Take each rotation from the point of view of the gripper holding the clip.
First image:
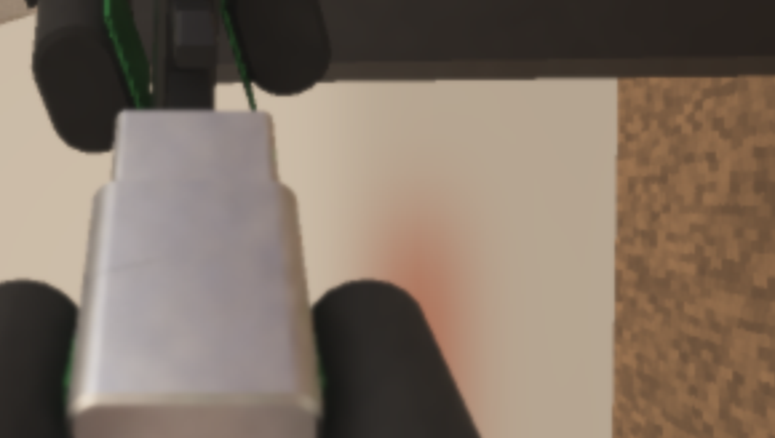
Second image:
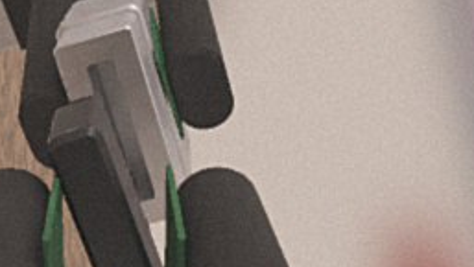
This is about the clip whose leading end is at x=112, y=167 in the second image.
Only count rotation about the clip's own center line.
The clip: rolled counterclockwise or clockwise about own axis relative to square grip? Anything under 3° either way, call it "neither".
Counterclockwise
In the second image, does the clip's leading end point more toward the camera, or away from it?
Away
